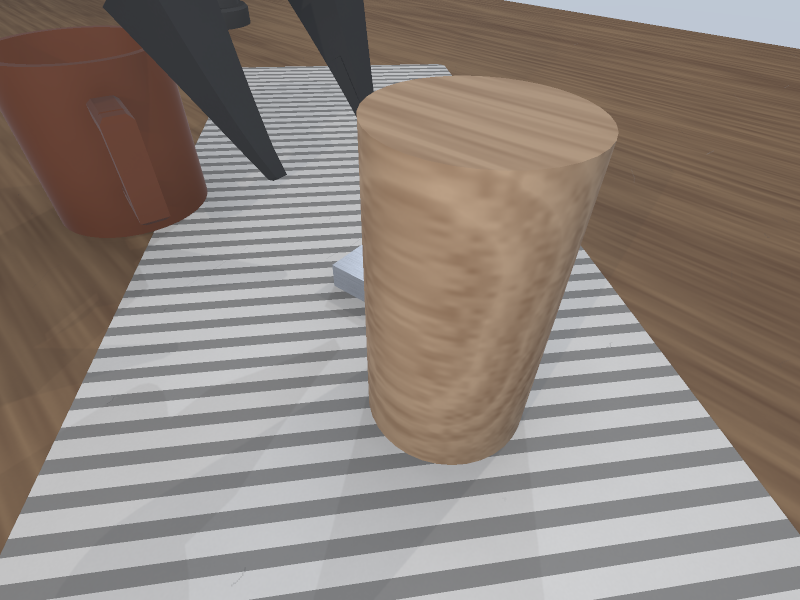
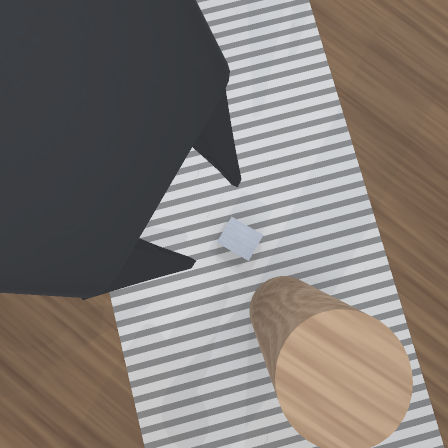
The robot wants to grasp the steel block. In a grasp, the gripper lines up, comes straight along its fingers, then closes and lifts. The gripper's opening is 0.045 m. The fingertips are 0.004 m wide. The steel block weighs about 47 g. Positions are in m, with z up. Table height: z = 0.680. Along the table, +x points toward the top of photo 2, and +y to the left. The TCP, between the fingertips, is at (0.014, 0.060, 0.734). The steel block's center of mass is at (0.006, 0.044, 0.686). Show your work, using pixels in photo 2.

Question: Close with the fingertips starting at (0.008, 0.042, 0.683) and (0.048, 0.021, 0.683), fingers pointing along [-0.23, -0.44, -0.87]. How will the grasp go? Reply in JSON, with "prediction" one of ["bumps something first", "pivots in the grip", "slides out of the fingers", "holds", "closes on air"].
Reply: Open fingertips: (241, 236) and (268, 182)
Their height above the table: 0.003 m
Way in: a finger hits the steel block at (233, 231).
Answer: {"prediction": "bumps something first"}
